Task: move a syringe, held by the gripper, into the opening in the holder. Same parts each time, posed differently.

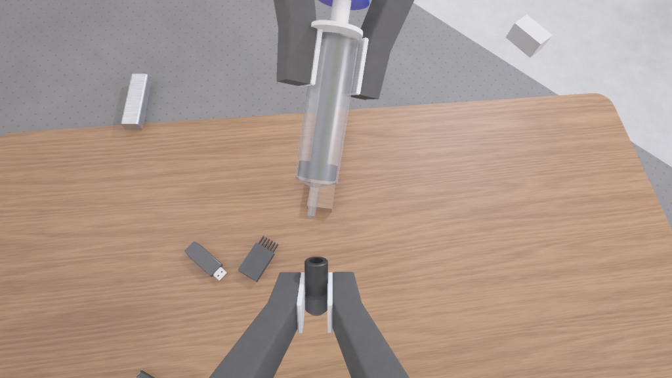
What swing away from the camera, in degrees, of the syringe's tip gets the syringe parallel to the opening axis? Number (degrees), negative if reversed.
3
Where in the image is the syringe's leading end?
[310, 216]

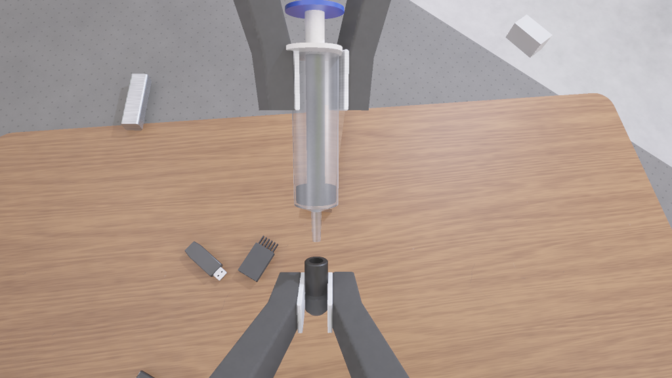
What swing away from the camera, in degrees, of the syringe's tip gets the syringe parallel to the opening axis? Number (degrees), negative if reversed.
0
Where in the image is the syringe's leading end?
[316, 240]

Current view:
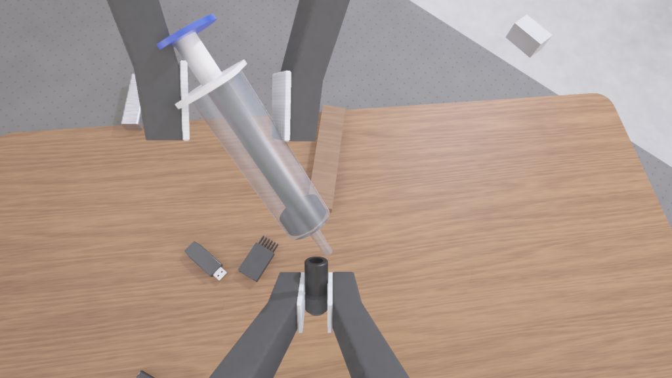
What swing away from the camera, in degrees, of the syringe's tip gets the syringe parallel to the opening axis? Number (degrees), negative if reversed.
-15
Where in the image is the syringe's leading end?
[328, 252]

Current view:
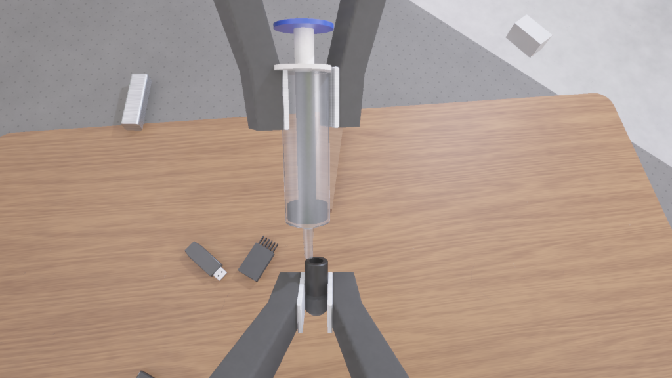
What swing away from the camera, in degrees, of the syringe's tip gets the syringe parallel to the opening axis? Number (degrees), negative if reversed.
-1
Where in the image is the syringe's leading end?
[308, 256]

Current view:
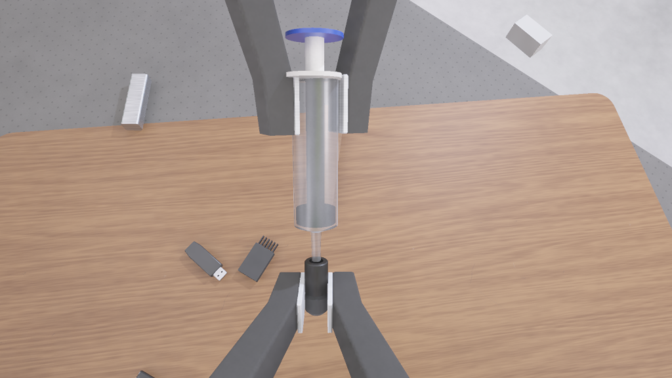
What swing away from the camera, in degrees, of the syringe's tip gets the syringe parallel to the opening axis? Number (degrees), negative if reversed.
0
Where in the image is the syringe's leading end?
[316, 260]

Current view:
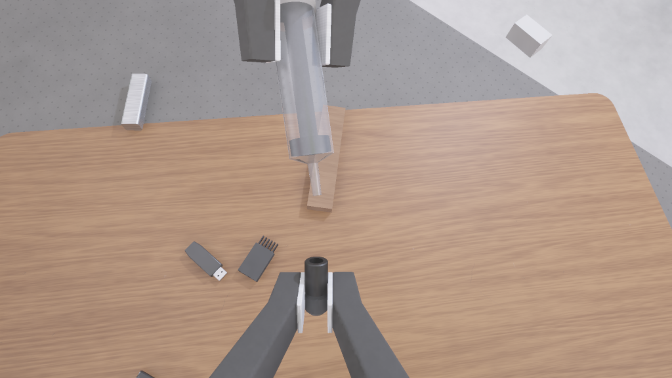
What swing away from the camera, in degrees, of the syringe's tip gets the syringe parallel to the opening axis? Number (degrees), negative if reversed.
11
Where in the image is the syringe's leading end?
[317, 195]
